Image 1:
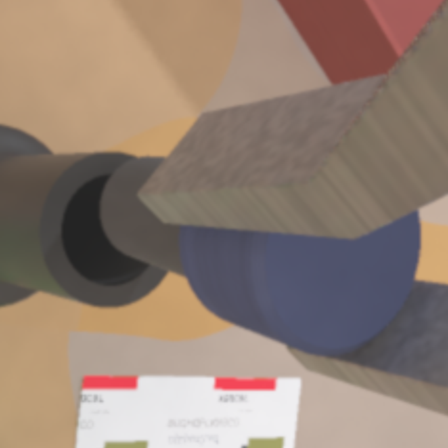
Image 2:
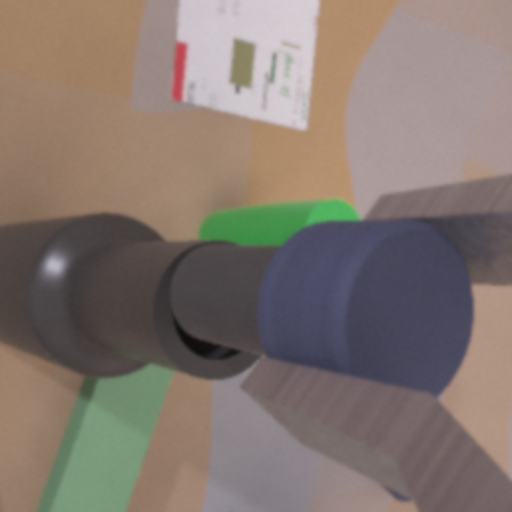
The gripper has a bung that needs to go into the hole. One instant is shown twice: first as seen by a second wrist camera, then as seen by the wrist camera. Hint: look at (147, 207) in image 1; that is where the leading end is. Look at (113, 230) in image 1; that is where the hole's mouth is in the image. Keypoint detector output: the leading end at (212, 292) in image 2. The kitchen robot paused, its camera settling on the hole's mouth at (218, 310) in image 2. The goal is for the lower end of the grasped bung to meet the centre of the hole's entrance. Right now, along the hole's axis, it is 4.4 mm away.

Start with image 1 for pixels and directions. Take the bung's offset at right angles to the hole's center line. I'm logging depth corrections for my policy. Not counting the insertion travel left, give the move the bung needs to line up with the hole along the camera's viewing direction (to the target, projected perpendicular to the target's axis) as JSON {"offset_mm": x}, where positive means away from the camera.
{"offset_mm": -2.8}
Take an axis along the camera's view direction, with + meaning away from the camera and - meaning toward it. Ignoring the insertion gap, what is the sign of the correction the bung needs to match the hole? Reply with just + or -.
-
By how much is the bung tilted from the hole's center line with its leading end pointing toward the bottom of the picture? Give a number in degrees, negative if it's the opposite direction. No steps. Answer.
-4
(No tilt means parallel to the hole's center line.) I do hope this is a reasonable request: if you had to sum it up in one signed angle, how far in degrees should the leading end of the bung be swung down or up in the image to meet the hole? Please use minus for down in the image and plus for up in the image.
-4°
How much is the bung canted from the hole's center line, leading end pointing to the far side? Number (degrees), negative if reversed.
1
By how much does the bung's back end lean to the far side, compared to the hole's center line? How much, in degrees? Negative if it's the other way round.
-1
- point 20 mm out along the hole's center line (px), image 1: (186, 238)
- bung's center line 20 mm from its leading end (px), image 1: (223, 224)
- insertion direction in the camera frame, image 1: [-0.52, -0.06, 0.85]
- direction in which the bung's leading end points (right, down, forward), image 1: [-0.49, -0.14, 0.86]
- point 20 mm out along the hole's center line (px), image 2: (284, 319)
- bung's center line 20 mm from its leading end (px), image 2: (290, 303)
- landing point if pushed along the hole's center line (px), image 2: (199, 291)
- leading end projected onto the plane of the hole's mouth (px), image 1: (132, 206)
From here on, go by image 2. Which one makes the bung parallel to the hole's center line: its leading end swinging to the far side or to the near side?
far side
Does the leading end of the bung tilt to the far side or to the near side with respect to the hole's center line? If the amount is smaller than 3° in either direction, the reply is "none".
near side
